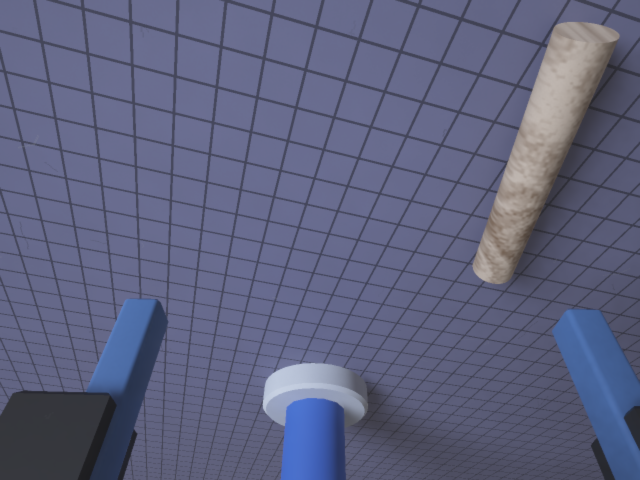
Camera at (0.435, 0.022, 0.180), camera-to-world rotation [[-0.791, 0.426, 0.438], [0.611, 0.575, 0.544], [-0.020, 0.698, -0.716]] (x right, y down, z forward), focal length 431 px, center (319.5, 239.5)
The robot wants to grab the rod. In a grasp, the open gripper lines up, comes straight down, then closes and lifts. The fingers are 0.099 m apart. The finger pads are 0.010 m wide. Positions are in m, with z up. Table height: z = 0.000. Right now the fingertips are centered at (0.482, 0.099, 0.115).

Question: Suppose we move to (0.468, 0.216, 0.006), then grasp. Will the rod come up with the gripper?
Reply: Yes.

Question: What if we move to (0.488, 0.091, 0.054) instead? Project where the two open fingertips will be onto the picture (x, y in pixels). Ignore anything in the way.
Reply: (187, 162) and (468, 168)

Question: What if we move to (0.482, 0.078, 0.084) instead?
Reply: (136, 182) and (491, 189)

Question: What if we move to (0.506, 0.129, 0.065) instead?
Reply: (224, 265) and (472, 271)

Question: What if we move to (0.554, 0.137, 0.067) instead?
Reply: (163, 319) and (380, 324)

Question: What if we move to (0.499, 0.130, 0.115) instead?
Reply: (212, 375) and (531, 383)

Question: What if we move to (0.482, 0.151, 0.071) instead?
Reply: (303, 282) and (555, 288)

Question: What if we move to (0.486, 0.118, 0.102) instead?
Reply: (220, 308) and (545, 316)
